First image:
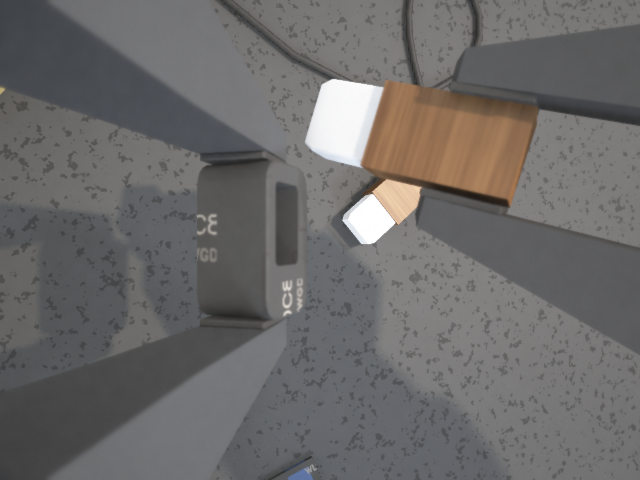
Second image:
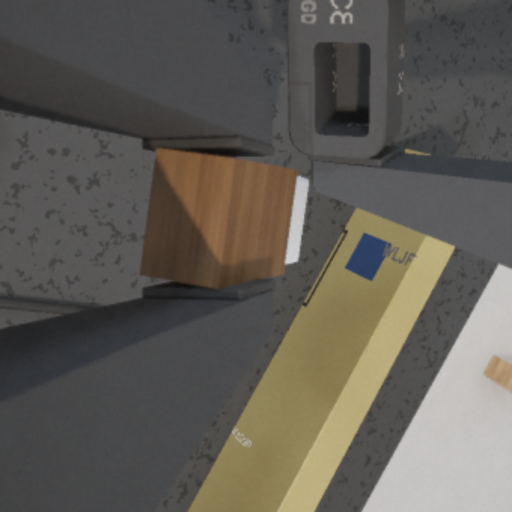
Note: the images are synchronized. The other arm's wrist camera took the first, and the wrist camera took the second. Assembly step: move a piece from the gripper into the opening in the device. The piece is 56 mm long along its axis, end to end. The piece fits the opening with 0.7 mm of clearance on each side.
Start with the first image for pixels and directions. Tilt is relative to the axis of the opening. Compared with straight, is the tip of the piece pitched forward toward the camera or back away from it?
The tip is pitched back away from the camera.
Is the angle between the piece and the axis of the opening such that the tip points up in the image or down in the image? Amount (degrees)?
up, 15.8 degrees
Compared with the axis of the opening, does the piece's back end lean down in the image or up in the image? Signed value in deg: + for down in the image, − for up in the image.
15.8
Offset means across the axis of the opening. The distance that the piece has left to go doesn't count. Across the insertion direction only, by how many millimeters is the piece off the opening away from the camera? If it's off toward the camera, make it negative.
+19 mm
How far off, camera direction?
19 mm too far from the camera.
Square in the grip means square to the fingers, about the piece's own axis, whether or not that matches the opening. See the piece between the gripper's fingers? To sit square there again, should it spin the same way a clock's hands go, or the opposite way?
It should spin the opposite way to a clock's hands, by 8.6°.
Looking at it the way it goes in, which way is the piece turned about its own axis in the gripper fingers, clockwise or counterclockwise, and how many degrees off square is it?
8.6° clockwise
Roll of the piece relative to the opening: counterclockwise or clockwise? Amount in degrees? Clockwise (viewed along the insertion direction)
clockwise, 3.9 degrees
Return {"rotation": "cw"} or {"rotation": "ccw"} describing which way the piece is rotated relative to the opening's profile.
{"rotation": "cw"}
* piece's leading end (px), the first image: (320, 118)
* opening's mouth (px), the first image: (287, 224)
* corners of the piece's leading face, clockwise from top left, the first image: (322, 83), (336, 96), (319, 152), (304, 143)
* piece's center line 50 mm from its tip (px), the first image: (496, 154)
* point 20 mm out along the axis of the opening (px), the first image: (358, 223)
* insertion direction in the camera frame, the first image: [-0.93, 0.00, 0.38]
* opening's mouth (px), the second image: (341, 90)
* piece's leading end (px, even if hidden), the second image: (283, 217)
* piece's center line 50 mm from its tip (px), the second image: (201, 217)
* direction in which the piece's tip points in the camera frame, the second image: [0.22, 0.01, 0.98]
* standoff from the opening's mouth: 4 mm
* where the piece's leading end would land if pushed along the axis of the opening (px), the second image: (288, 212)
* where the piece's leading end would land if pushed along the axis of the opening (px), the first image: (307, 120)
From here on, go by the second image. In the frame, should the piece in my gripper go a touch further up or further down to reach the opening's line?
up
